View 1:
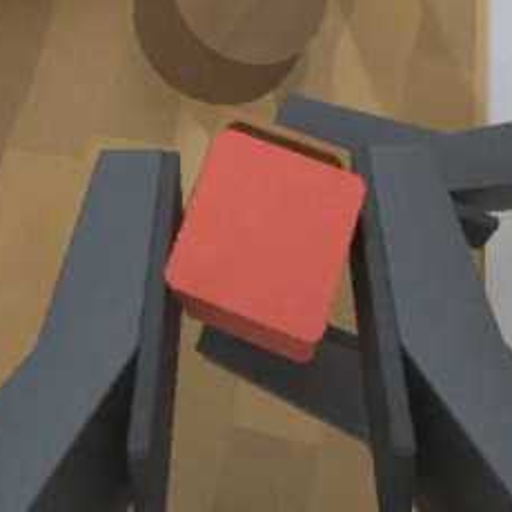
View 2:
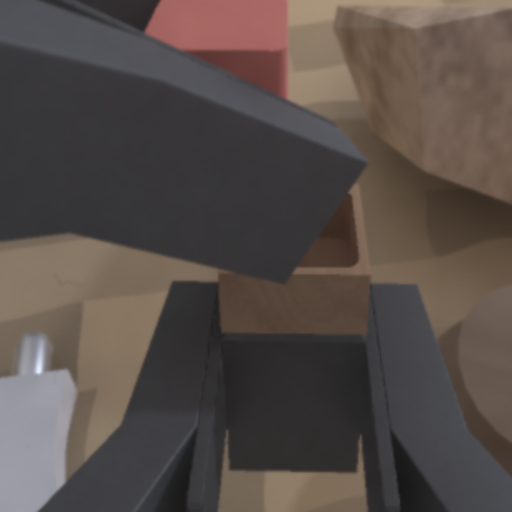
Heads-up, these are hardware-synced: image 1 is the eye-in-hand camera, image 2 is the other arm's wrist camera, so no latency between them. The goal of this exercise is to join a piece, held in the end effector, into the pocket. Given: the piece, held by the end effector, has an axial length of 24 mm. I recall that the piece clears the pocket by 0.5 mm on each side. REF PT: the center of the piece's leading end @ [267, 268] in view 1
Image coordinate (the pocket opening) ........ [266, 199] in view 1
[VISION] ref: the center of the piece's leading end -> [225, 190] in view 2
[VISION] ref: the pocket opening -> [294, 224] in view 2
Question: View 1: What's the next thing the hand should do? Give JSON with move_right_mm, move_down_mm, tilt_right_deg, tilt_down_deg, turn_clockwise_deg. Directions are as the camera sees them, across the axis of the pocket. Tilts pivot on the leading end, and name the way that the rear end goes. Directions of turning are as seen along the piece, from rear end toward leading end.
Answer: {"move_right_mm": 0.0, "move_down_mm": -9.5, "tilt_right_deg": 0, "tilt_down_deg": 0, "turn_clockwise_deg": 0}
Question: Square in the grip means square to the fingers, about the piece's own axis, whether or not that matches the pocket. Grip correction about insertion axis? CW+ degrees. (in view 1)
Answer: -20.8°
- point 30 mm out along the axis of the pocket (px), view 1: [266, 136]
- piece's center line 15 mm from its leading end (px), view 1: [267, 245]
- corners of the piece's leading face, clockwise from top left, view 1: [228, 180], [350, 226], [309, 366], [179, 313]
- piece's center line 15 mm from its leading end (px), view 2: [221, 87]
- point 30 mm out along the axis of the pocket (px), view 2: [295, 23]
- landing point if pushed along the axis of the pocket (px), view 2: [228, 239]
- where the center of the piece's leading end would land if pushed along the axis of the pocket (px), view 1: [267, 278]
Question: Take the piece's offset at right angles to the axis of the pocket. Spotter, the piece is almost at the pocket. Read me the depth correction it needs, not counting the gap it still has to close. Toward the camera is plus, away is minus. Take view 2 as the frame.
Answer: -2.7 mm
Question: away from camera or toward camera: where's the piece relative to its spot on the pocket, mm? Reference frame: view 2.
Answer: toward camera, 2.7 mm
